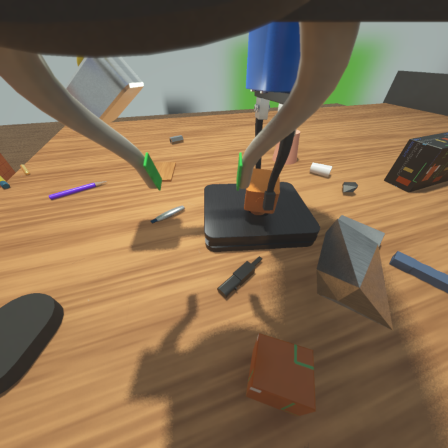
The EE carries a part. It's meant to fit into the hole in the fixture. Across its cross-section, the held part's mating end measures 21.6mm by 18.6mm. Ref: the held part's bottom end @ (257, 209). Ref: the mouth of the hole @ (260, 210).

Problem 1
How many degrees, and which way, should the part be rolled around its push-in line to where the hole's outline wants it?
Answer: 14.6° counterclockwise.
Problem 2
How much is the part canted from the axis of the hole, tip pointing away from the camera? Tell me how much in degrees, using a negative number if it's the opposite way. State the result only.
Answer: +6.0
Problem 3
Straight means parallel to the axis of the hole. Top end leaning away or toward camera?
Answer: toward
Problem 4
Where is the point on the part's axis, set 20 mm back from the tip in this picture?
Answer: (260, 195)
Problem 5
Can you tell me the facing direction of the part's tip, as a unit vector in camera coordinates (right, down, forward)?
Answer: [-0.01, 0.67, 0.74]
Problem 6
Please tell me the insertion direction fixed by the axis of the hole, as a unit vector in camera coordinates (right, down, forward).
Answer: [-0.01, 0.74, 0.67]
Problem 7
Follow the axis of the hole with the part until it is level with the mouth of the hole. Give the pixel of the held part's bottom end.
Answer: (257, 210)
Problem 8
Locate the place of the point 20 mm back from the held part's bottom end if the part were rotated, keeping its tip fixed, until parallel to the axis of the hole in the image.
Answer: (260, 193)
